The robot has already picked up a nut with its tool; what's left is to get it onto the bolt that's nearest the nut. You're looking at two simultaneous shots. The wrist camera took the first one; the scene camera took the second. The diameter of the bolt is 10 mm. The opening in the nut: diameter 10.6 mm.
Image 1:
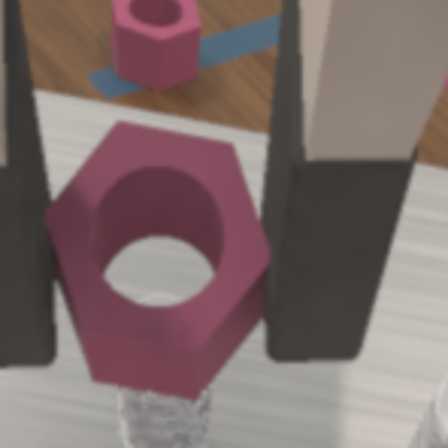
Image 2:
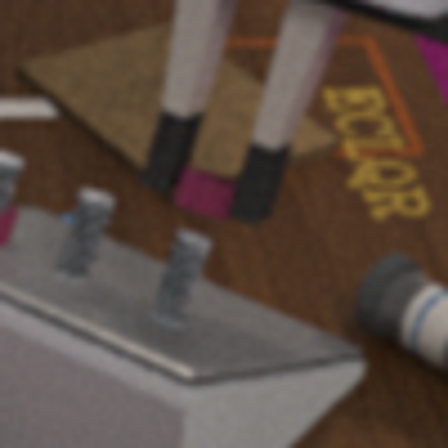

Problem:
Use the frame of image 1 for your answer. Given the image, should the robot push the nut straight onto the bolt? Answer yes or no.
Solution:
Yes. It's lined up and straight, so slide it straight on.
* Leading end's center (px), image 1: (159, 300)
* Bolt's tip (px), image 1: (161, 346)
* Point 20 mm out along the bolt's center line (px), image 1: (158, 199)
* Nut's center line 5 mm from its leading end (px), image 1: (158, 264)
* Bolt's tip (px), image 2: (193, 236)
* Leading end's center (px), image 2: (202, 209)
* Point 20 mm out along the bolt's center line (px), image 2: (217, 161)
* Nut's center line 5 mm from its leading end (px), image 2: (208, 190)
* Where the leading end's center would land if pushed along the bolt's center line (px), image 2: (194, 236)
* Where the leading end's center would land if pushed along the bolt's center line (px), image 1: (161, 346)
